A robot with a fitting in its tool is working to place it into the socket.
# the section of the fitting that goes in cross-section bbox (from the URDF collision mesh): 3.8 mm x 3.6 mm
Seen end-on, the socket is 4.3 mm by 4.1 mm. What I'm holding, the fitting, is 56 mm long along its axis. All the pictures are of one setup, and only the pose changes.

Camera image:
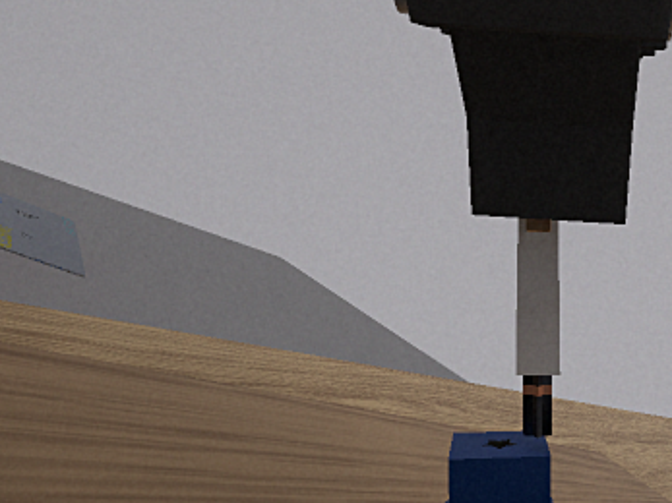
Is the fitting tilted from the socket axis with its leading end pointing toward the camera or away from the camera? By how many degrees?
0°
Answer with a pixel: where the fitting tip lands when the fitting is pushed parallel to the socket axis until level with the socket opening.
(537, 445)

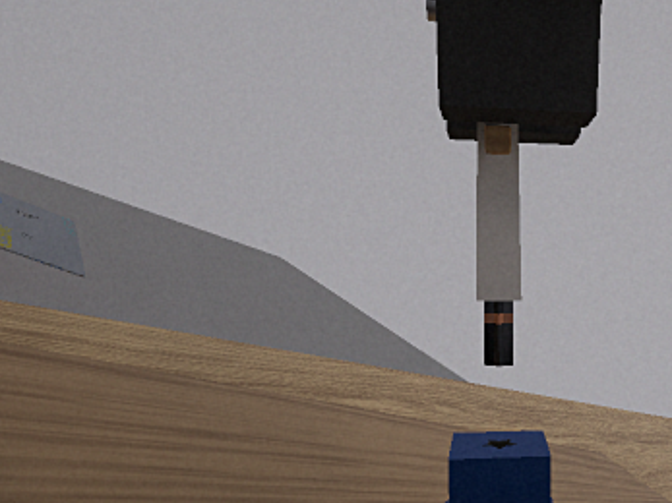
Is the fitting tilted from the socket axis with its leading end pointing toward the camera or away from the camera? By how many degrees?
0°
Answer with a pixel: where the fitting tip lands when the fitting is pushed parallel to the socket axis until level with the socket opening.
(499, 443)

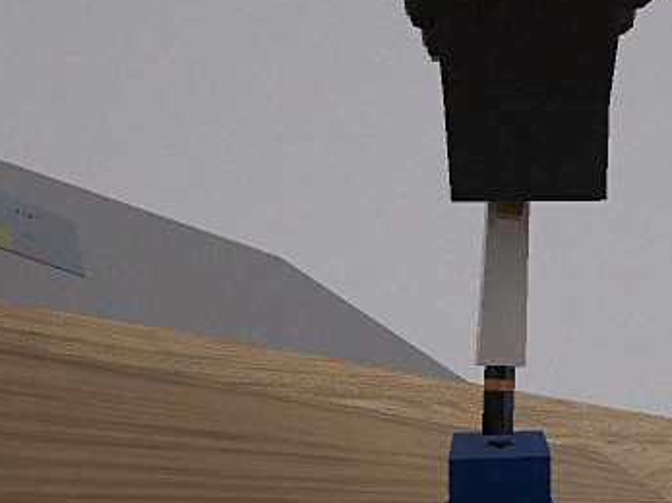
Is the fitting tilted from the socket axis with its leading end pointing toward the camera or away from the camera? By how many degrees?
Toward, 10°
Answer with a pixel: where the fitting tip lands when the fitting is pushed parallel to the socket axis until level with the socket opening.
(496, 457)

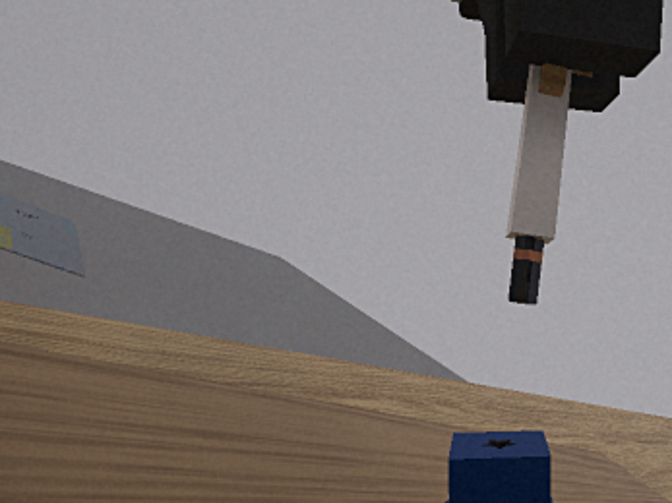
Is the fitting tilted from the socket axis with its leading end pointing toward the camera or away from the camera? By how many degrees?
Toward, 7°
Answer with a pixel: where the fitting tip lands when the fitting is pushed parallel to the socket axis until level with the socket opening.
(521, 443)

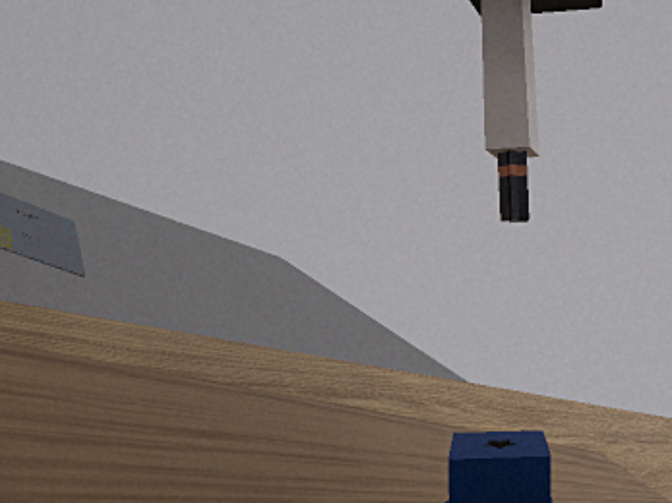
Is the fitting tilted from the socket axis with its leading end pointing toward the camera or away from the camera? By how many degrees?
Toward, 4°
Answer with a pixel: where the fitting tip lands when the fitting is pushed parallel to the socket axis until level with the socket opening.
(516, 443)

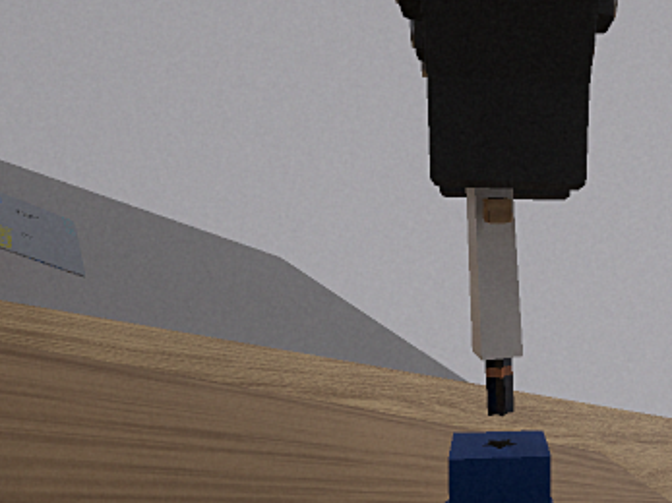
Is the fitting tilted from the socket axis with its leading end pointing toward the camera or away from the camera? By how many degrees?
Away, 6°
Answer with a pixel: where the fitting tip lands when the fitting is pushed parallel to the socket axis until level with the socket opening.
(500, 434)

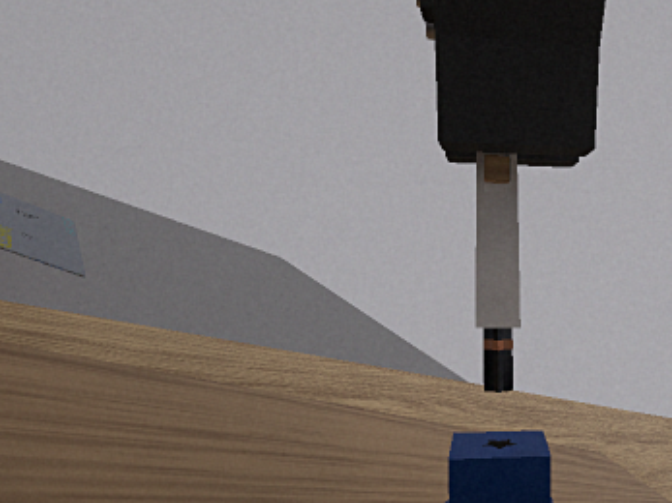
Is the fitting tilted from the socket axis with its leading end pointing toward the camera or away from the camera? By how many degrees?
0°
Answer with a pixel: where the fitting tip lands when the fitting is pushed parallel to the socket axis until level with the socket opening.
(498, 443)
